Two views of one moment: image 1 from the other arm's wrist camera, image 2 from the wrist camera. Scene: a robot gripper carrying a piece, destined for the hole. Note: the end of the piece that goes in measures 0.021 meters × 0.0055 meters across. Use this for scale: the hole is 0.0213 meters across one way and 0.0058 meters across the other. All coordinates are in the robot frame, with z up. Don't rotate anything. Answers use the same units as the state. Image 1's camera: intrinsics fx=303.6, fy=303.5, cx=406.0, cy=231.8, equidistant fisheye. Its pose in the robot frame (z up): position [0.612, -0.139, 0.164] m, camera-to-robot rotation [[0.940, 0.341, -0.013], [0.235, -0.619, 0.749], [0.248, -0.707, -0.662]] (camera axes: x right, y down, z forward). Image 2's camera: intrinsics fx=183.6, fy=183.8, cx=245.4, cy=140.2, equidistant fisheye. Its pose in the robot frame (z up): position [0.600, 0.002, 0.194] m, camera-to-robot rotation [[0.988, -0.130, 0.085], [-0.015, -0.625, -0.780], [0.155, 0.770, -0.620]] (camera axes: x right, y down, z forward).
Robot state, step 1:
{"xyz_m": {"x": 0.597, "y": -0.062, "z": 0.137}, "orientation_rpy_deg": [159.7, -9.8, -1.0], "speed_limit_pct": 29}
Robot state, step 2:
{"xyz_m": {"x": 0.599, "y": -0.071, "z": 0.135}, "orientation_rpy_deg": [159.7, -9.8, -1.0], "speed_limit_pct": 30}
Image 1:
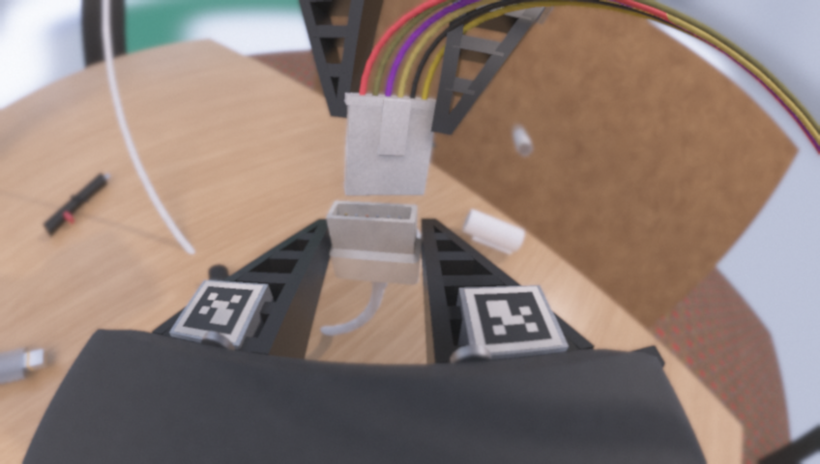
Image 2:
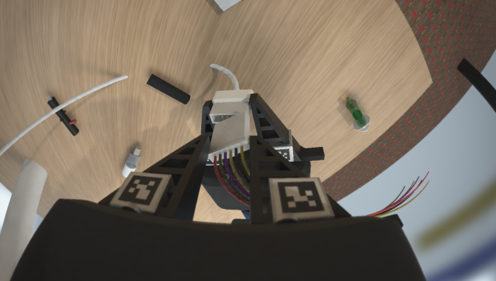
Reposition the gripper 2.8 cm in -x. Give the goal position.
{"x": 0.571, "y": -0.071, "z": 0.135}

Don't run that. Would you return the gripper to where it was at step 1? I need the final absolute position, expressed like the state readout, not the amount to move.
{"x": 0.597, "y": -0.062, "z": 0.137}
